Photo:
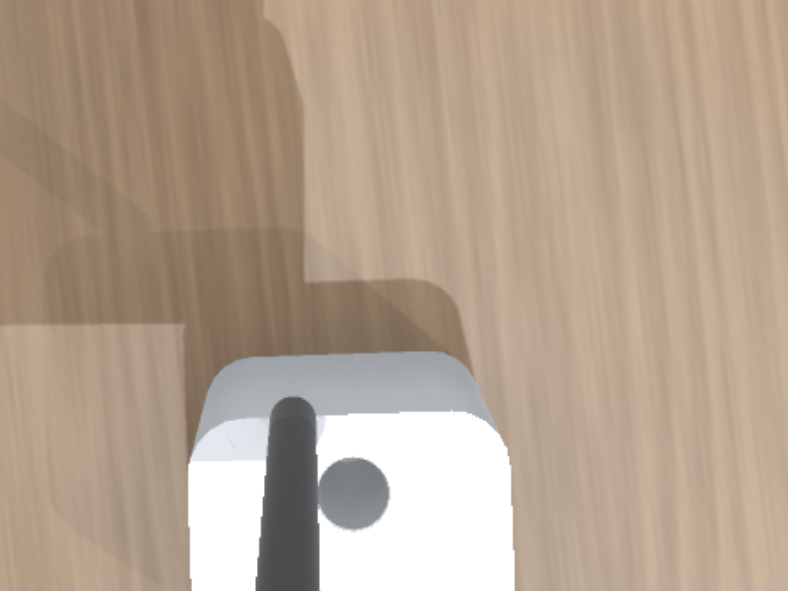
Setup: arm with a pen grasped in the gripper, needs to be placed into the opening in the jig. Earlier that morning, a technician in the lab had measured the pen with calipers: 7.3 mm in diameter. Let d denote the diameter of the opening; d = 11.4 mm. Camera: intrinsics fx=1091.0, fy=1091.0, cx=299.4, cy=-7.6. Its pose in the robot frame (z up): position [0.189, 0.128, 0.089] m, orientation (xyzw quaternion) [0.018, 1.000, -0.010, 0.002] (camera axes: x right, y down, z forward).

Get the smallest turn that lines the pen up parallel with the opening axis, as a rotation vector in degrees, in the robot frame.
[0, 0, 0]
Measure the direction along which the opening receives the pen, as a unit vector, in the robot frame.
[0.00, 0.00, -1.00]
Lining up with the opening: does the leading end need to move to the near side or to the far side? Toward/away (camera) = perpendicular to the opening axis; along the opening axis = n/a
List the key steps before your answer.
Leading end at (293, 417), opening at (353, 494)
Gap along the axis ≈ 0.2 mm
Pushed straight in, it lands at (293, 416)
Its miss has a component of 79.5 px to the near side
Scale that way ≈ 6.34 px/mm
Offset = 79.5 / 6.34 = 12.5 mm
So: far side
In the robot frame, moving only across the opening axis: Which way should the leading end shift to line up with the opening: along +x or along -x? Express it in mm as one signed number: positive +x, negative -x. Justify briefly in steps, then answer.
Move right ≈ 9.0 mm, along [-1.00, 0.00, 0.00]
Move to the far side ≈ 12.5 mm, along [0.00, 1.00, 0.00]
x: 9.0 × -1.0 + 12.5 × 0.0 = -9.0 mm
So: -9.0
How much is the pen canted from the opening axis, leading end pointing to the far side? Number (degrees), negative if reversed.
0
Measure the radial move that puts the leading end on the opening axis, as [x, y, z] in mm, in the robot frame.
[-9.1, 12.5, 0.0]
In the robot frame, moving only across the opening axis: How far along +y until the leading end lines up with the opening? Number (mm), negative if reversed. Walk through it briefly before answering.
Move right ≈ 9.0 mm, along [-1.00, 0.00, 0.00]
Move to the far side ≈ 12.5 mm, along [0.00, 1.00, 0.00]
y: 9.0 × 0.0 + 12.5 × 1.0 = 12.5 mm
So: 12.5
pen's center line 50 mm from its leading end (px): (288, 581)
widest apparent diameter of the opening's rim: 72 px
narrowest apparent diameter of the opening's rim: 71 px
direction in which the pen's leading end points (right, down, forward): [0.01, 0.02, 1.00]
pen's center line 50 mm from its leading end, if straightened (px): (288, 579)
